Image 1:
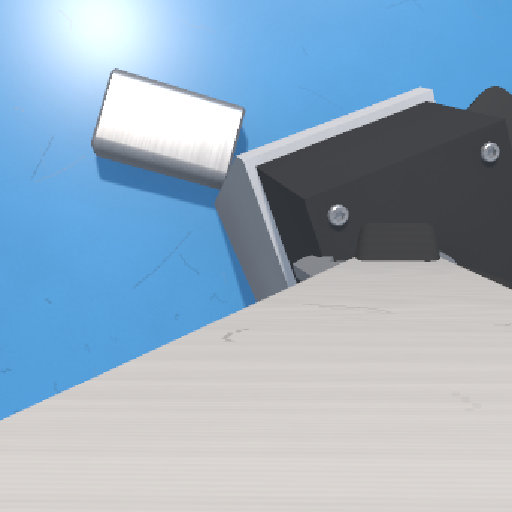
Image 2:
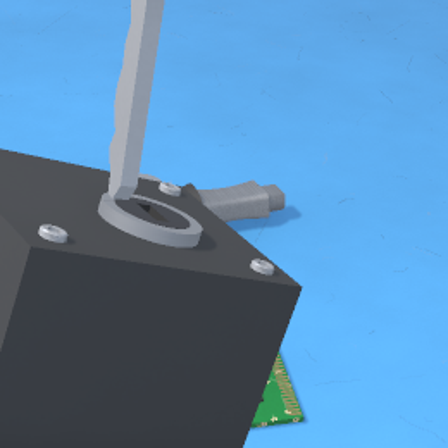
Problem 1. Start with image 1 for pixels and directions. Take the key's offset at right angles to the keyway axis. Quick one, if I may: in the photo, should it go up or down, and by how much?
Down, 13.0 mm
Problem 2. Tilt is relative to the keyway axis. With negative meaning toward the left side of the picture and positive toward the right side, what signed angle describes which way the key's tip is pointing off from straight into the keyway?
+4°
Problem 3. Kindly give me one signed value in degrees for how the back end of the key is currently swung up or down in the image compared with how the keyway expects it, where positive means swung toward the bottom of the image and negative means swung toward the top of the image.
-9°
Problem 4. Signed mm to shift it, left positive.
-29.4 mm
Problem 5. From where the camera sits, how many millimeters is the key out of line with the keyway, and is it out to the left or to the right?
29.4 mm, to the left
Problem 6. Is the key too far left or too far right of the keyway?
left
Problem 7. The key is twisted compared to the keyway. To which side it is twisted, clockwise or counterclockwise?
Clockwise
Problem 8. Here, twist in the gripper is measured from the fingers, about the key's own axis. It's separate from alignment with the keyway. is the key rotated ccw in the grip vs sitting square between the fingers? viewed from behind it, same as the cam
yes
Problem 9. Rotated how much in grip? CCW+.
+10°
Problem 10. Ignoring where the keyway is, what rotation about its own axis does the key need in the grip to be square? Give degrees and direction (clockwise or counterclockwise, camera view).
10° clockwise
